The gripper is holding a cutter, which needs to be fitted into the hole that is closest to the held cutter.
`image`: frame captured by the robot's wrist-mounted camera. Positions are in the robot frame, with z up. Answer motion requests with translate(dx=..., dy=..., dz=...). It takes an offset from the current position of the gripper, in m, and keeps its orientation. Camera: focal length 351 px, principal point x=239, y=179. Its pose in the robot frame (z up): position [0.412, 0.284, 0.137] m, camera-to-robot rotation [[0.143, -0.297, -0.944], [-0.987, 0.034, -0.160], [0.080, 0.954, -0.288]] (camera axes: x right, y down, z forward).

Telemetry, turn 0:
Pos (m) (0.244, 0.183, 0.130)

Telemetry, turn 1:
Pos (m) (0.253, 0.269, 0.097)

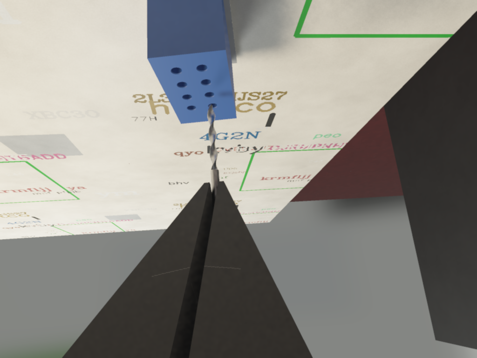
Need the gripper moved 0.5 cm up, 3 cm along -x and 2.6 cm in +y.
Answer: translate(dx=-0.030, dy=0.026, dz=0.005)
